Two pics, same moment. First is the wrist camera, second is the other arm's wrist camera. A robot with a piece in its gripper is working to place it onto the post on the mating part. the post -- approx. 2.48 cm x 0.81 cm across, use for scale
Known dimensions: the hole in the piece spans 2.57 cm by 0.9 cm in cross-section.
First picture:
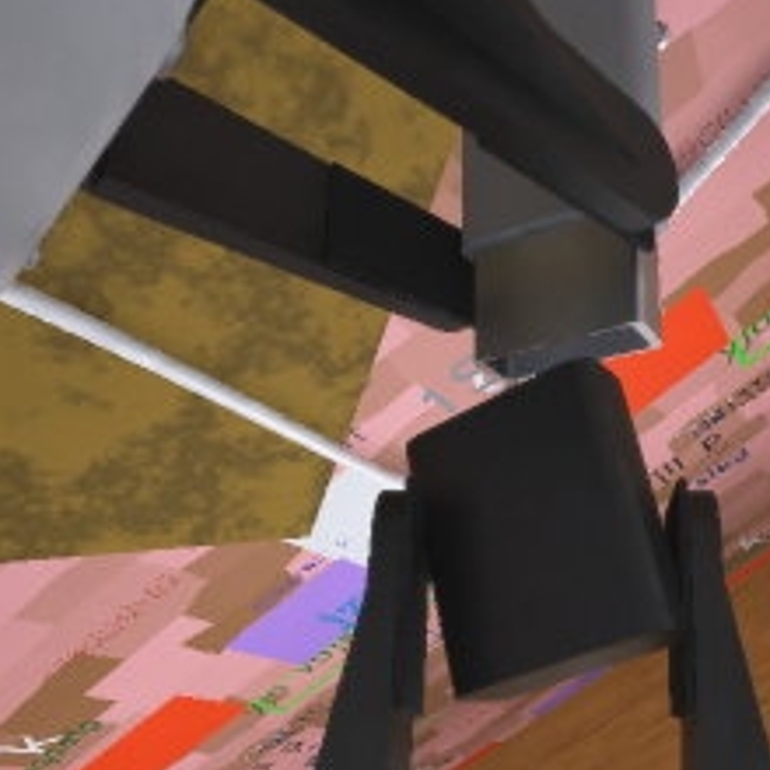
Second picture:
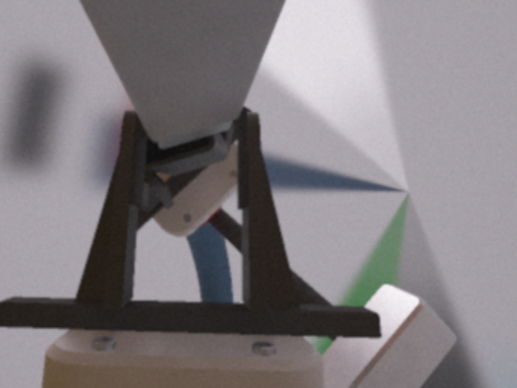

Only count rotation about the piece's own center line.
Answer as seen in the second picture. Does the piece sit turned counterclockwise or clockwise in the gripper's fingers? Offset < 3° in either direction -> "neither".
Clockwise
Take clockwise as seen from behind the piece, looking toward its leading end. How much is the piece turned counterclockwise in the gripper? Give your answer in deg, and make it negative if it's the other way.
28.5
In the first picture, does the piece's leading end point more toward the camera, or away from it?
Away
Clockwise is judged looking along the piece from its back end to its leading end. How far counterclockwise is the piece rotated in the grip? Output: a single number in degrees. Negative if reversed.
28.5
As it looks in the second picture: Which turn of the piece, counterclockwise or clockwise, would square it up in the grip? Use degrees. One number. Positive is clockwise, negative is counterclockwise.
-28.5
